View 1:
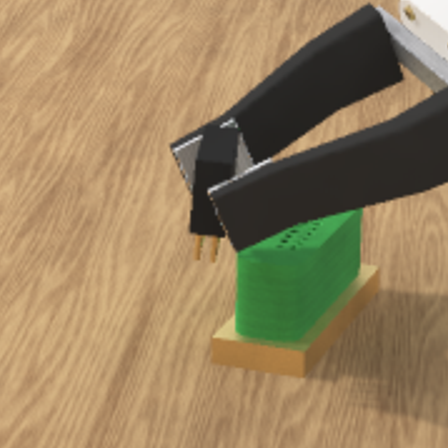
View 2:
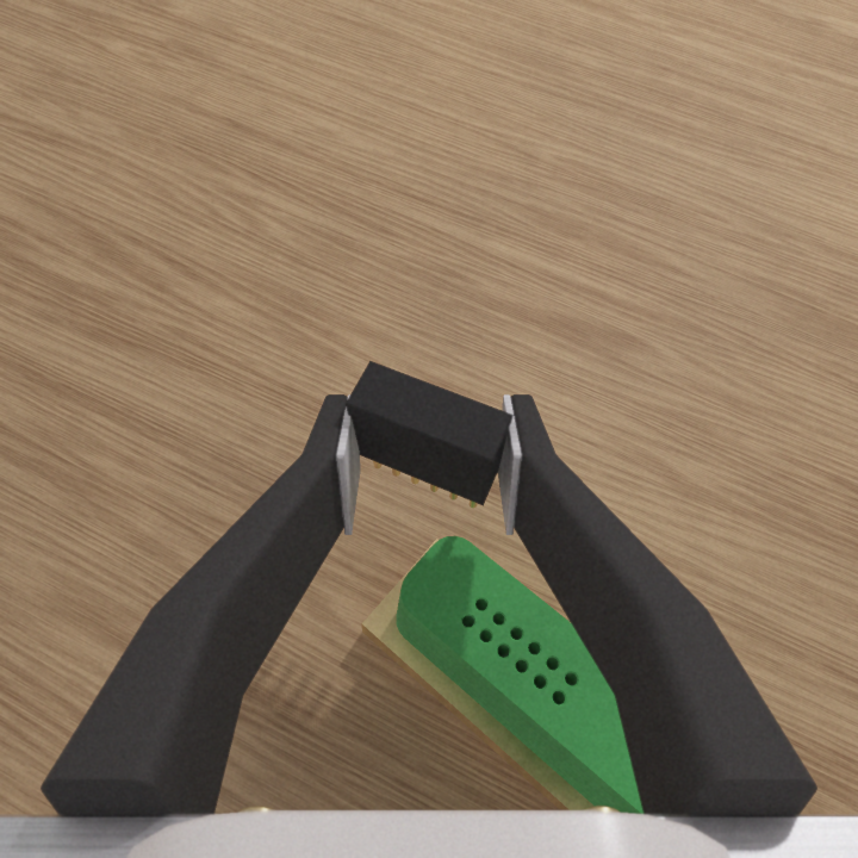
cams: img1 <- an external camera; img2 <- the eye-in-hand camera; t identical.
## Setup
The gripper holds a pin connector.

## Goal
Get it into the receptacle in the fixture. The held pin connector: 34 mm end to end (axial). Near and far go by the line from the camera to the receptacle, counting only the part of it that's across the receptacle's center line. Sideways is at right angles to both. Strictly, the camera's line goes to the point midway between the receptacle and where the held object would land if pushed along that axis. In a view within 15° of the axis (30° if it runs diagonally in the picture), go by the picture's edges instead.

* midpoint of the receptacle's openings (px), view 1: (299, 234)
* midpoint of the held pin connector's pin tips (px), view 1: (208, 244)
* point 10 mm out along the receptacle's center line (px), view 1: (300, 205)
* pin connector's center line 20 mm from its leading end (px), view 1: (214, 185)
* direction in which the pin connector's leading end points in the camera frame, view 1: [-0.13, 0.87, 0.48]
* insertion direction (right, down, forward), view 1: [-0.04, 0.90, 0.43]
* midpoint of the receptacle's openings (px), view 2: (519, 649)
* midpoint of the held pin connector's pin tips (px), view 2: (428, 475)
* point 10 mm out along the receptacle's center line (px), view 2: (528, 640)
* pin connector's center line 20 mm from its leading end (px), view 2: (428, 439)
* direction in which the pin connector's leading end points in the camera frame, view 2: [0.00, 0.45, 0.89]
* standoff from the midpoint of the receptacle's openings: 8 mm
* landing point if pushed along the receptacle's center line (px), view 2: (426, 488)
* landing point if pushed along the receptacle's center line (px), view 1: (208, 267)

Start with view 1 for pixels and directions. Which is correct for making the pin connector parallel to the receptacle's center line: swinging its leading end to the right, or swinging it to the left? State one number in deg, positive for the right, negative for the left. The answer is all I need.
+5

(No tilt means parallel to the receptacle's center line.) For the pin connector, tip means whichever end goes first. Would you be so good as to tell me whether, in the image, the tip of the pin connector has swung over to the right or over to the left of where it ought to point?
It has swung 5° over to the left.

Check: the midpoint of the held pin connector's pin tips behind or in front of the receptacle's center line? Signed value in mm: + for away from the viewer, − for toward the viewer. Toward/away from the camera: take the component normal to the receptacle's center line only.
-34

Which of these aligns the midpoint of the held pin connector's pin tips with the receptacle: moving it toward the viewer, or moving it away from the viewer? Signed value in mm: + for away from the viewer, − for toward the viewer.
+34

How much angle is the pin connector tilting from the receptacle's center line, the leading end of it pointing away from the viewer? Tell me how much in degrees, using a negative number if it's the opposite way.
+4

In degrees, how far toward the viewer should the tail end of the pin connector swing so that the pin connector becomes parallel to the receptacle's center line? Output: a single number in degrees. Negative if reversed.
-4

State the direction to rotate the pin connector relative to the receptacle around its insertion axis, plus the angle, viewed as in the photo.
clockwise, 16°

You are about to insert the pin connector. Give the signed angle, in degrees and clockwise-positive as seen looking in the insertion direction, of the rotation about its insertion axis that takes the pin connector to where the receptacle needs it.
+16°

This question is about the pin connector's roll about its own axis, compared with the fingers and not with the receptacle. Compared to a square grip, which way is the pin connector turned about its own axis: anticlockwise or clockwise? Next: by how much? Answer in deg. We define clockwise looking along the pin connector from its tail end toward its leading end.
clockwise, 24°
